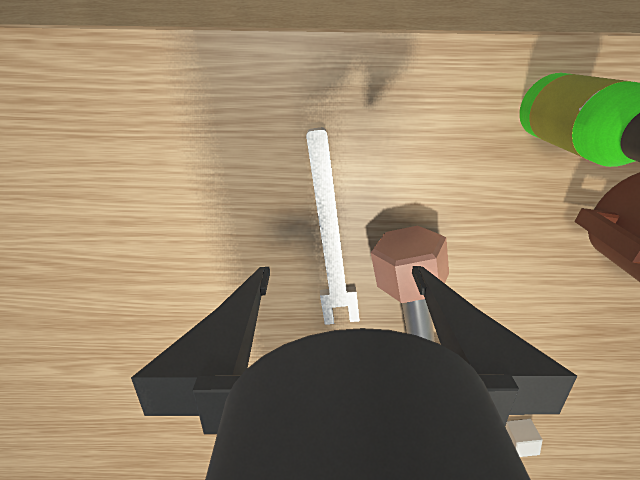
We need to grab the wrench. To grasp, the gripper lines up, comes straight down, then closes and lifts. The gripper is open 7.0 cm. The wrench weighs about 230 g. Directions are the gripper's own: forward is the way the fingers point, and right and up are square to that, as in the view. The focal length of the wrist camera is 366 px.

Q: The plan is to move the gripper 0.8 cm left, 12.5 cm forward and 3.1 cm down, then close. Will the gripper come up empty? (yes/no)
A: no
